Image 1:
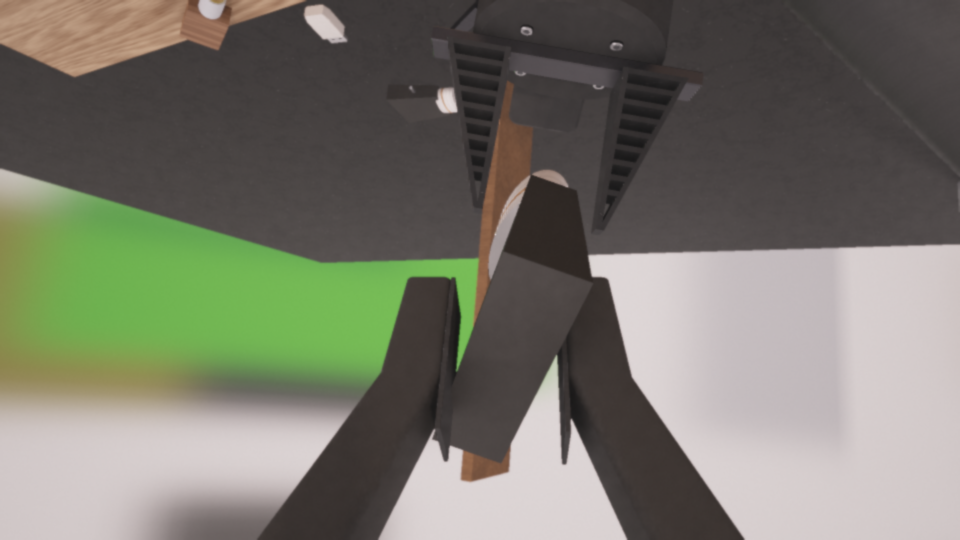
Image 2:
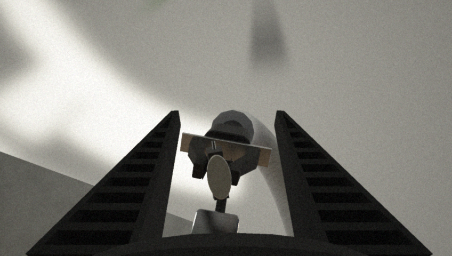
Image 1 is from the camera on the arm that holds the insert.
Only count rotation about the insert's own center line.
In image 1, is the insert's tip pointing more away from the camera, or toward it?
away

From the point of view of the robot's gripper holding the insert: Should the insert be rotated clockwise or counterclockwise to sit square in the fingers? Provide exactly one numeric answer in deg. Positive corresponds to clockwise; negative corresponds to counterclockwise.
-19

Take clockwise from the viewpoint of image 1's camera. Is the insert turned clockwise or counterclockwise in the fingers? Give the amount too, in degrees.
19° clockwise

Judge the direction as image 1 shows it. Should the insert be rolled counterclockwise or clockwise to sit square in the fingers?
counterclockwise
